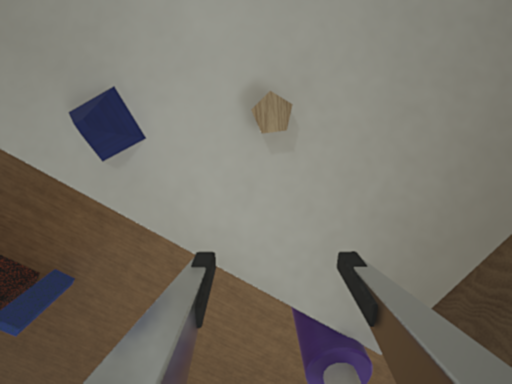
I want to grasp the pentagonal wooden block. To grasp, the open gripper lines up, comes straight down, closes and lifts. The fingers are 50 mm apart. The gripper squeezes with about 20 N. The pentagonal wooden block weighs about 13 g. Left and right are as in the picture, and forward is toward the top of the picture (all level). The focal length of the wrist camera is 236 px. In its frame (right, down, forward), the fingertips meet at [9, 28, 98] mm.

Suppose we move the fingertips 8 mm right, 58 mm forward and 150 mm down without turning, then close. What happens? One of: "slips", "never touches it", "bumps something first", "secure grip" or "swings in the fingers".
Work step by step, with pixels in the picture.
Open fingertips: [245, 116] and [297, 116]
Their height above the table: 9 mm
Way in: clear.
The fingers overlap it by 14 mm from their tips.
Width at the pads: 33 mm
Once gripped, the pads press on it about 20° from head-on.
Weight: about 13 g
Center of mass: [271, 114], 2 mm horizontally from the middle of where it's gripped
The pads can hold that.
Answer: secure grip

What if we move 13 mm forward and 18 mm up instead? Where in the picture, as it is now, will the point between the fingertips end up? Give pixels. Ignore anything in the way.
[283, 258]

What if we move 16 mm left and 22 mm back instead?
[238, 303]

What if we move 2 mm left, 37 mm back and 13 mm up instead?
[273, 358]
